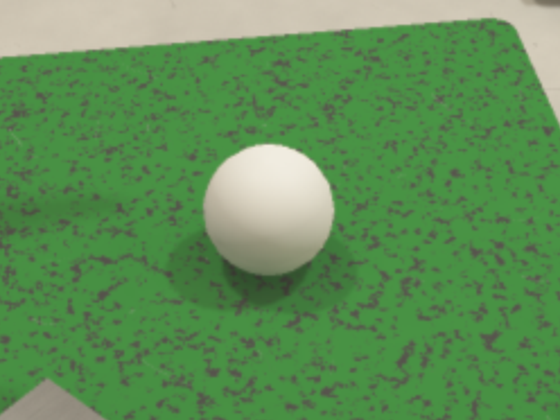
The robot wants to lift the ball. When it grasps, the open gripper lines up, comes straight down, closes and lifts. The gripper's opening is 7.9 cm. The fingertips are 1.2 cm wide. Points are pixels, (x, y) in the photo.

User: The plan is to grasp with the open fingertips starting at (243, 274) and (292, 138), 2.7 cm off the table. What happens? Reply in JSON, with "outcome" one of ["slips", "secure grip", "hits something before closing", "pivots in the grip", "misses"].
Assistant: {"outcome": "secure grip"}
